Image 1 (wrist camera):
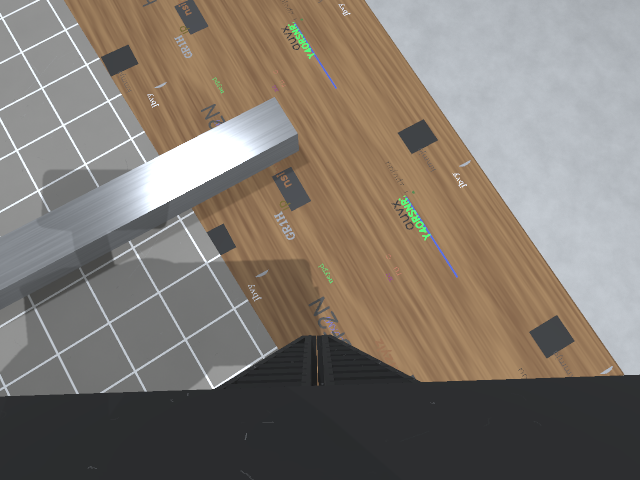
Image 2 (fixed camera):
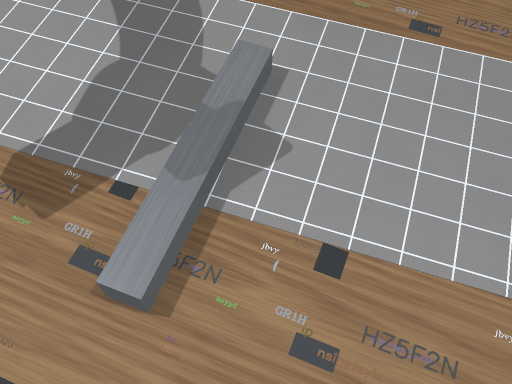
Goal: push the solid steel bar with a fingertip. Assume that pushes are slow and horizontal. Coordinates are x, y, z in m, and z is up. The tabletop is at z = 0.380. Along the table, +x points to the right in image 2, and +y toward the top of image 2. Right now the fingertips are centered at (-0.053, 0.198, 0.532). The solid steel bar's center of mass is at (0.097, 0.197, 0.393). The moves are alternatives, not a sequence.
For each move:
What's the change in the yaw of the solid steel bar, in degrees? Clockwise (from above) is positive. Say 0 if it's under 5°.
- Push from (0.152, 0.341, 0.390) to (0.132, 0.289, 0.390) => 0
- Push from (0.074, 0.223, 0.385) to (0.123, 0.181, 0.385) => 21
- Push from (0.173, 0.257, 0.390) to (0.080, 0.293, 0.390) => -33
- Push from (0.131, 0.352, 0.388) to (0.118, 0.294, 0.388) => 0
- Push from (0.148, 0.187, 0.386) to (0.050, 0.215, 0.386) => -40
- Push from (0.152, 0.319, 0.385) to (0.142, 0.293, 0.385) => 0
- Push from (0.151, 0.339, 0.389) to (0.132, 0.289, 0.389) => 0
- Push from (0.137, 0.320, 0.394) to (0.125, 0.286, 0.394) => 0
